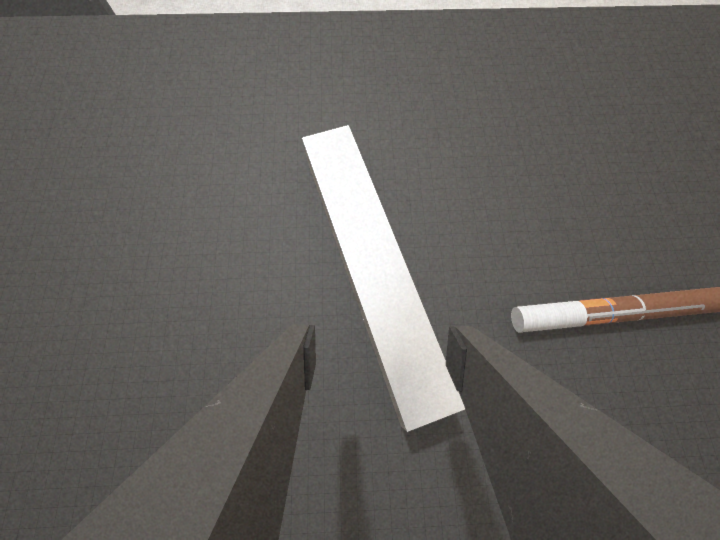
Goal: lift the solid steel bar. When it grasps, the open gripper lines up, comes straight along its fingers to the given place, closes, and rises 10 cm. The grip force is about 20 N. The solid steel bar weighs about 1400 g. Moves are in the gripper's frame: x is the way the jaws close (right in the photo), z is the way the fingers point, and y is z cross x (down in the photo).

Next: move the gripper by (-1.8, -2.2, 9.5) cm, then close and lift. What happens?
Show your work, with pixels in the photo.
Open fingertips: (303, 239) and (384, 241)
Their height above the table: 2.1 cm
Way in: a finger hits the solid steel bar at (388, 258).
Answer: A finger hits the solid steel bar on the way in.

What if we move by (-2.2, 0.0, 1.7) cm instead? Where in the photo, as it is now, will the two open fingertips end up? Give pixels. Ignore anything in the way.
(270, 325) and (388, 326)

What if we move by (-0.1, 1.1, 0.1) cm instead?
(315, 368) and (442, 369)

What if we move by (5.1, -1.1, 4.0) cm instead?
(426, 286) and (530, 287)

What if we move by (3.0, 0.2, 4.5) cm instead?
(384, 306) and (483, 307)

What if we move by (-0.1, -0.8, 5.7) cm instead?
(324, 280) and (419, 281)

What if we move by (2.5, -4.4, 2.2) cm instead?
(378, 225) and (501, 227)

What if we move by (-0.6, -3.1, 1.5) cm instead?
(303, 258) and (429, 259)

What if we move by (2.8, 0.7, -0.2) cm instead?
(385, 363) and (516, 364)
